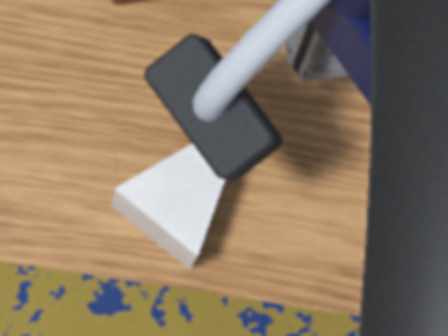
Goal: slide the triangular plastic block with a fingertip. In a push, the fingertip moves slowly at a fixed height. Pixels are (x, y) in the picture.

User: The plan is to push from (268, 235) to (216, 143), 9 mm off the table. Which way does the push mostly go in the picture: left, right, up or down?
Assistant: up

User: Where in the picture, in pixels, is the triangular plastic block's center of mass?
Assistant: (183, 193)

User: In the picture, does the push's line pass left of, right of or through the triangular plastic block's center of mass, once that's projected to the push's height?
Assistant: Right of it

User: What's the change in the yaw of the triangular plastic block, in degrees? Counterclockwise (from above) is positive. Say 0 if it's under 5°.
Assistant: 31
